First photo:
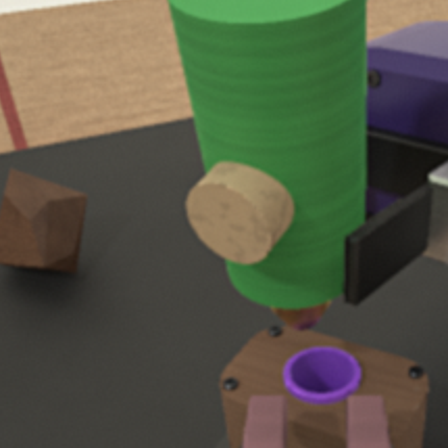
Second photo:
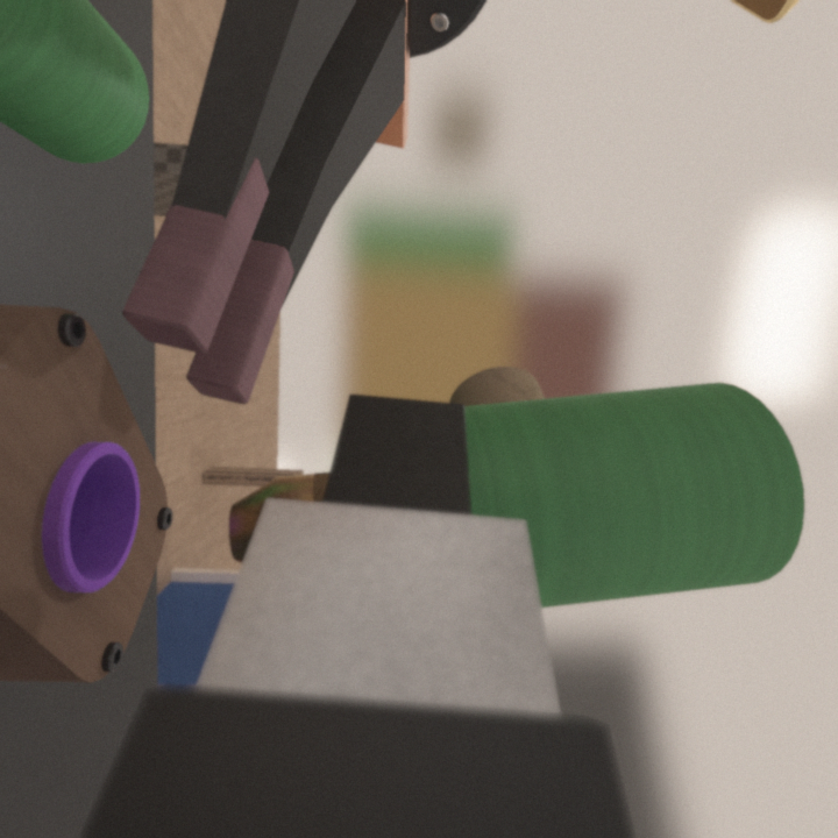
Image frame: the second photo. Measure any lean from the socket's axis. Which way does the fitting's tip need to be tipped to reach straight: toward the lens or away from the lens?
Away from the lens, by 3°.

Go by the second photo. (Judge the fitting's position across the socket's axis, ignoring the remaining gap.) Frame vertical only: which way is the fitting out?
Toward the bottom

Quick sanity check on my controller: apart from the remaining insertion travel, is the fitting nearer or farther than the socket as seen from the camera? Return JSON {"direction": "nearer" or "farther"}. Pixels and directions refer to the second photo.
{"direction": "farther"}

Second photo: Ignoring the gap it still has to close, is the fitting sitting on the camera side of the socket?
No

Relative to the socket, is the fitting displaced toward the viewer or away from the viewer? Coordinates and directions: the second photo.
Away from the viewer

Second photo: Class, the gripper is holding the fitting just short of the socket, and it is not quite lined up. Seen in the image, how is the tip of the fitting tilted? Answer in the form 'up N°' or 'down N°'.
down 8°

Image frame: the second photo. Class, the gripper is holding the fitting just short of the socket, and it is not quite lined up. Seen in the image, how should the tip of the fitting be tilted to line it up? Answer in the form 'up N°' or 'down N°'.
up 8°
